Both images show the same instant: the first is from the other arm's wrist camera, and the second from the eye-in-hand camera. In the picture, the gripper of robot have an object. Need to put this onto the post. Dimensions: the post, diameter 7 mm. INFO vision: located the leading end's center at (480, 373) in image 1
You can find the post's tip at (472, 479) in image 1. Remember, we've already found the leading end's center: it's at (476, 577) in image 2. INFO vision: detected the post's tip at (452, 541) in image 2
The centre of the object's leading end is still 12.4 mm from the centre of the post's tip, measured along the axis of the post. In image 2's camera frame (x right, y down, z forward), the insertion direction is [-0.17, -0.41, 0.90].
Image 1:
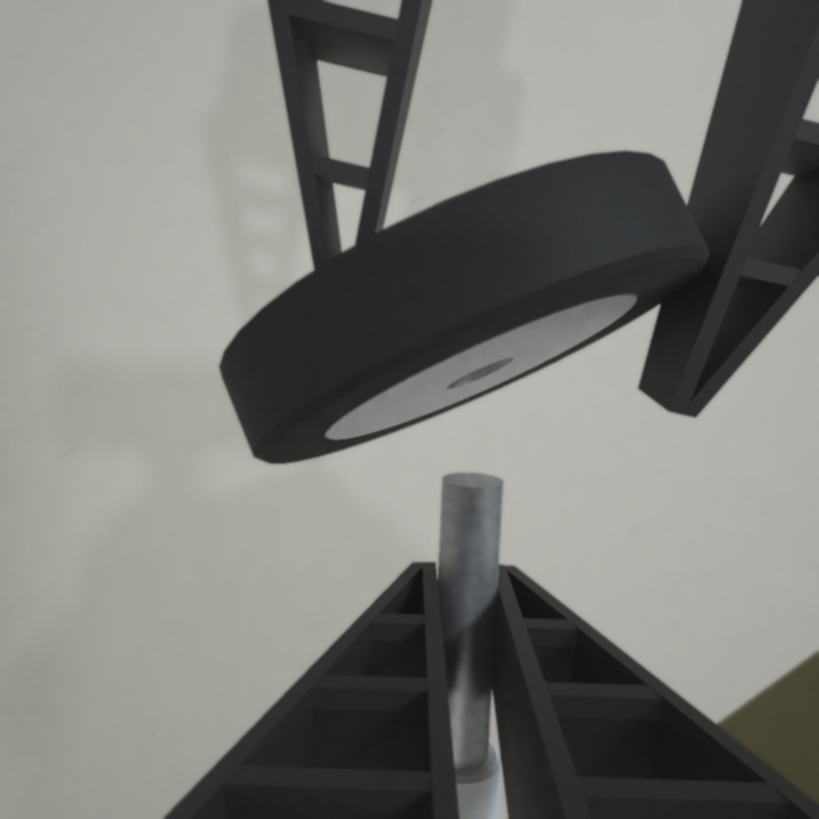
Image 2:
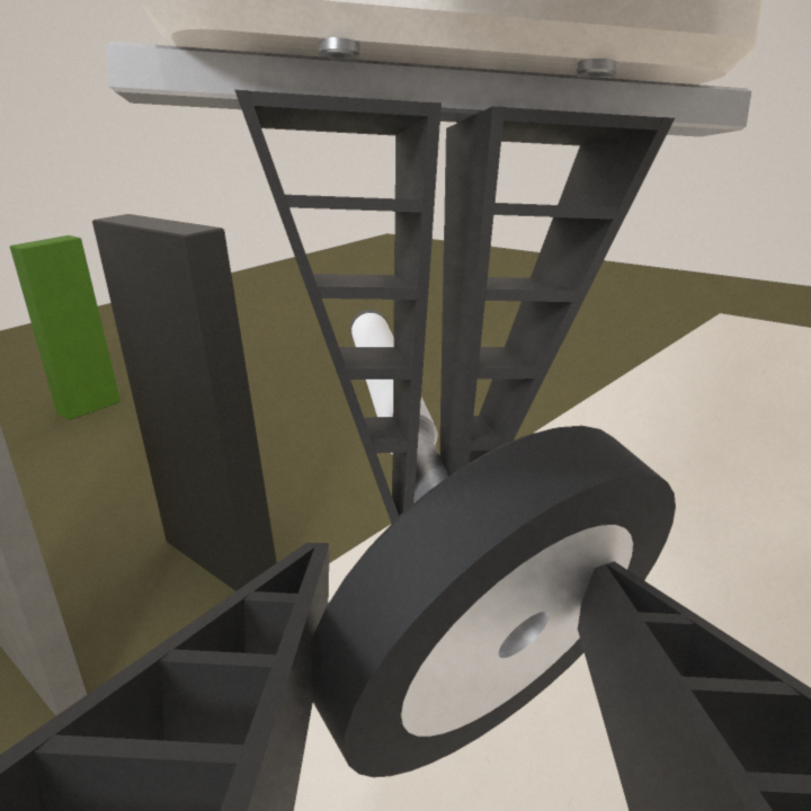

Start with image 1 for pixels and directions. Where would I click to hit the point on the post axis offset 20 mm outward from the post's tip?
(481, 302)
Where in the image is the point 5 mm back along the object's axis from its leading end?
(461, 332)
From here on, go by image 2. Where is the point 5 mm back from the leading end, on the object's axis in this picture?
(500, 606)
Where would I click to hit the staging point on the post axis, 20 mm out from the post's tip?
(488, 636)
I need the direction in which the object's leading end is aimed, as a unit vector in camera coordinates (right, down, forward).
[-0.55, -0.58, 0.61]
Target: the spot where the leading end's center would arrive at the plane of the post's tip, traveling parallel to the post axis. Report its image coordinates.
(454, 524)
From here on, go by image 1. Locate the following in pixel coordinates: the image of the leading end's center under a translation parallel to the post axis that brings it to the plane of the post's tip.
(474, 486)
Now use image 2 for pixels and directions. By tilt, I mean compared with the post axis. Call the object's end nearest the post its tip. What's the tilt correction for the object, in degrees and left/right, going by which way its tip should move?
17° right
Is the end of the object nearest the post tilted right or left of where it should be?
left
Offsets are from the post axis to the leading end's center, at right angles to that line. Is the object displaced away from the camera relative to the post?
No
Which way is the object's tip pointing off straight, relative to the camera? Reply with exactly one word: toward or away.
toward
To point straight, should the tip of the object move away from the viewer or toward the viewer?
away
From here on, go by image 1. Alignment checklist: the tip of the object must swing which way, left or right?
left
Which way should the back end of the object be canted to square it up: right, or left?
It should be canted right.
